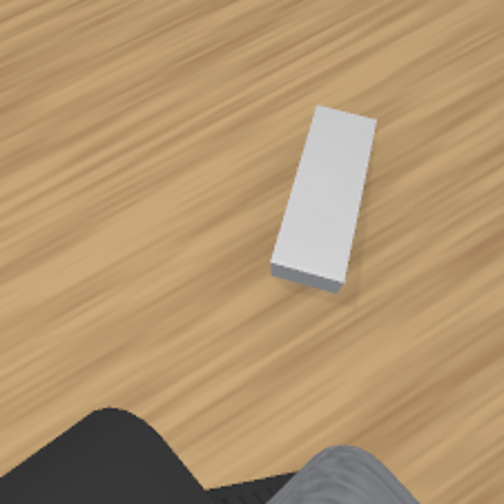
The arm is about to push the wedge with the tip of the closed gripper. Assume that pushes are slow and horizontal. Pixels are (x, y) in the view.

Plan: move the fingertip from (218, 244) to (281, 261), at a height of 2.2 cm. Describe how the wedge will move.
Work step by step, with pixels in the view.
In the view, it goes mostly right.
The center of mass is at (321, 212). Projected to the push's height, it's at (323, 205).
The push's line passes below the center of mass.
Pushing right, below the center of mass, turns it counterclockwise.
Answer: It slides, and turns counterclockwise by about 10° (seen from above).
